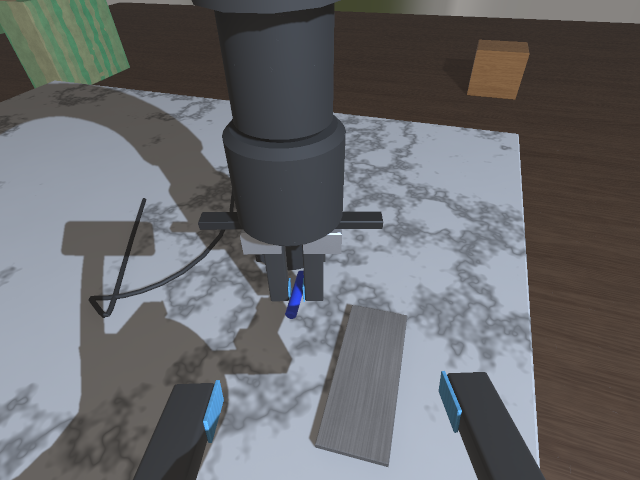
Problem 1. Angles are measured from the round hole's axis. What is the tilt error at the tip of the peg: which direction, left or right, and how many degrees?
Right, 8°

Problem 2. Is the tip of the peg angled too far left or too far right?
Too far right

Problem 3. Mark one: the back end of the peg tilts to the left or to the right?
left

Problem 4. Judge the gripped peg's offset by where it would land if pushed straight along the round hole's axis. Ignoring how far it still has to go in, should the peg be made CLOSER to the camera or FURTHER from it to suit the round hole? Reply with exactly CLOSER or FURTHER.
CLOSER

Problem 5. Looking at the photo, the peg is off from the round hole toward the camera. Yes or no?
No

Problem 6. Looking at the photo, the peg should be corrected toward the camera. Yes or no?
Yes
